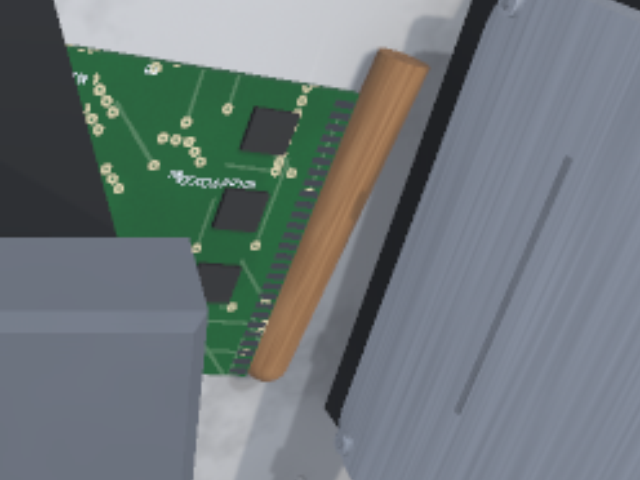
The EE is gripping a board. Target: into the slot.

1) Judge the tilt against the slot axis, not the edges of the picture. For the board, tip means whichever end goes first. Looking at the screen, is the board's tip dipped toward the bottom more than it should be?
Yes
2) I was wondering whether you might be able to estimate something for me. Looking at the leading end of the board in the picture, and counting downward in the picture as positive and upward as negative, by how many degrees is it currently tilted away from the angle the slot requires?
+2°
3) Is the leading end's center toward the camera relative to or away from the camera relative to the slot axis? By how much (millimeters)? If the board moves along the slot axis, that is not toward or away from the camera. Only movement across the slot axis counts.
Toward, 2 mm
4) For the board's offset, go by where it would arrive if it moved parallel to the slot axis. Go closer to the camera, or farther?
Farther.
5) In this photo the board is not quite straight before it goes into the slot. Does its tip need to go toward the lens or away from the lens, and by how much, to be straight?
Toward the lens, 6°
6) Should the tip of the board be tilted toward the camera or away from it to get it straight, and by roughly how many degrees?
Toward the camera, 6°
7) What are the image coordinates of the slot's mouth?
[509, 293]
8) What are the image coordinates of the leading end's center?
[297, 242]
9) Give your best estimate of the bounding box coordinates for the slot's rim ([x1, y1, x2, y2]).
[454, 157, 571, 414]
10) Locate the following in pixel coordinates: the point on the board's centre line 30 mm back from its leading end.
[139, 227]
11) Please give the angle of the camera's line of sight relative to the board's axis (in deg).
55°
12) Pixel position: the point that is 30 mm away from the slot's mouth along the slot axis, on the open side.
[365, 288]
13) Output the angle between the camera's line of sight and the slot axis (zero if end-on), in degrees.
50°
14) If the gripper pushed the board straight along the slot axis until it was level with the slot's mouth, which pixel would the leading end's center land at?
[519, 253]
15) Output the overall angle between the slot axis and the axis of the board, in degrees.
6°
